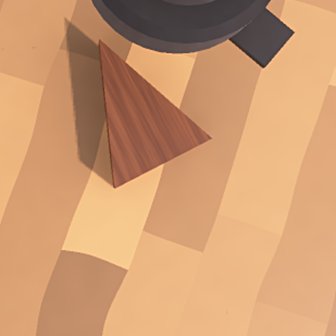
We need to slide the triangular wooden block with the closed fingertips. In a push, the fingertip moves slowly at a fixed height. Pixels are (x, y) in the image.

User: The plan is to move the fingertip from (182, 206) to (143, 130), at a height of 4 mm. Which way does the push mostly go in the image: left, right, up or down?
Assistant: up

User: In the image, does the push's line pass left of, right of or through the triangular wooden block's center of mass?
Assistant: Through it

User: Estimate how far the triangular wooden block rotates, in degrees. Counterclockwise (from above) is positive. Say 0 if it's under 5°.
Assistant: 0
